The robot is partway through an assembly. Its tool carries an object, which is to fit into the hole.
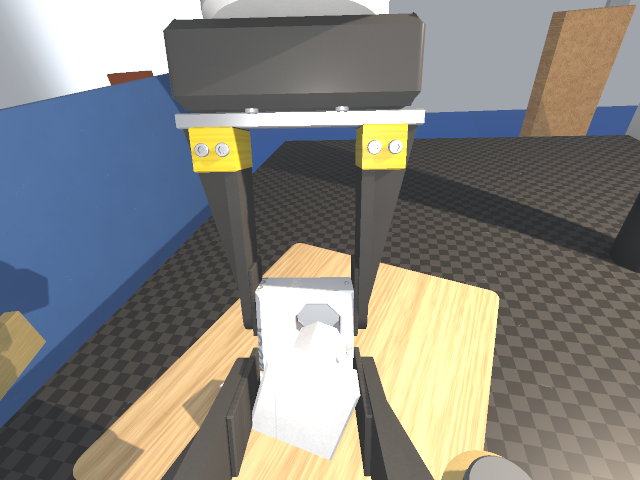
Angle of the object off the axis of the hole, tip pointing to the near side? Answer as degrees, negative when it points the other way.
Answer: +7
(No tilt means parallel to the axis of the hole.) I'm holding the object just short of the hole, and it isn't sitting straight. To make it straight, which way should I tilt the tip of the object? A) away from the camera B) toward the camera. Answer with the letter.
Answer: A
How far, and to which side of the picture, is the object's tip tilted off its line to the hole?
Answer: 9° to the right
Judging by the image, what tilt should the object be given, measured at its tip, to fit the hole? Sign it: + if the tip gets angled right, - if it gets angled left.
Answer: -9°
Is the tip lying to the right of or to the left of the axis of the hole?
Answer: Right
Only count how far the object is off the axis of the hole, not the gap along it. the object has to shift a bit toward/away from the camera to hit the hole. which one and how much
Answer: toward, 2.5 mm
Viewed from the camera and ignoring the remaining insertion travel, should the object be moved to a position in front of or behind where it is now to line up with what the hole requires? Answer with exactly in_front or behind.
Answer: in_front
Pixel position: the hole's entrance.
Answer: (317, 326)
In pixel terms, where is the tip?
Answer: (320, 343)
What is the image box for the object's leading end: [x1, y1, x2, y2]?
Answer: [297, 322, 344, 363]
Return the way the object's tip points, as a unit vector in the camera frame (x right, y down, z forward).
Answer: [0.18, -0.31, 0.93]
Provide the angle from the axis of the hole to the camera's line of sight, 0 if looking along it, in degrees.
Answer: 27
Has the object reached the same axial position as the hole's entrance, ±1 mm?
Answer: No
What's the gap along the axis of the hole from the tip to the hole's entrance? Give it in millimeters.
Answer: 10.8 mm
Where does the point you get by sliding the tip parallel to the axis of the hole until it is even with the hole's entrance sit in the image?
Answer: (321, 331)
